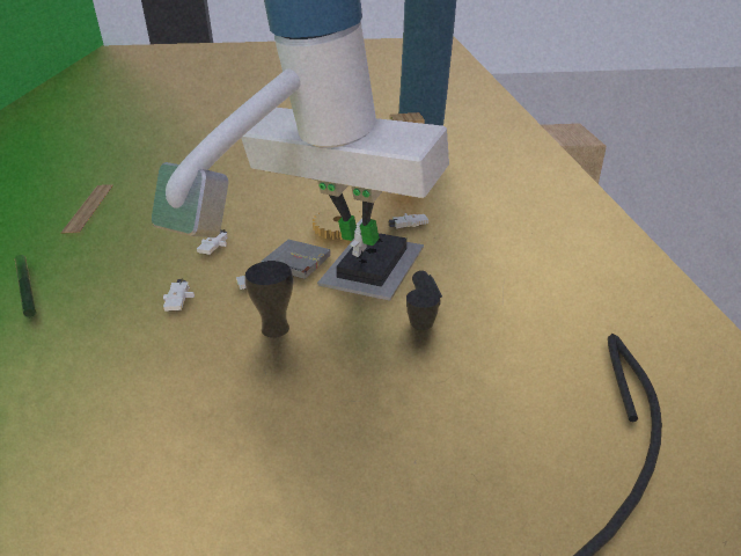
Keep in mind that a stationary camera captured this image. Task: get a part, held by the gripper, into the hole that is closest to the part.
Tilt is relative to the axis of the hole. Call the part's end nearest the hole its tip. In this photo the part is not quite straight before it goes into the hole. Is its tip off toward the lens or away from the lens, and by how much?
Away from the lens, 11°
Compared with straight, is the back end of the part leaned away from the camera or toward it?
Toward the camera
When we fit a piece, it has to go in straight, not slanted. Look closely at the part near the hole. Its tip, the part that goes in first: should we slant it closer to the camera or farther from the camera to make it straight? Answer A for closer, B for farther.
A
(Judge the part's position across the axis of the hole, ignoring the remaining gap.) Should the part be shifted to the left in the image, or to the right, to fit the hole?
It should be shifted to the right.
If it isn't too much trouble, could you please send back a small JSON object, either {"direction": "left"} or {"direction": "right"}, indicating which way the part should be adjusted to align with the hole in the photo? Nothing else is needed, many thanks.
{"direction": "right"}
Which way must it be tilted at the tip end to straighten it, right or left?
right
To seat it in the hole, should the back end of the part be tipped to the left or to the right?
left
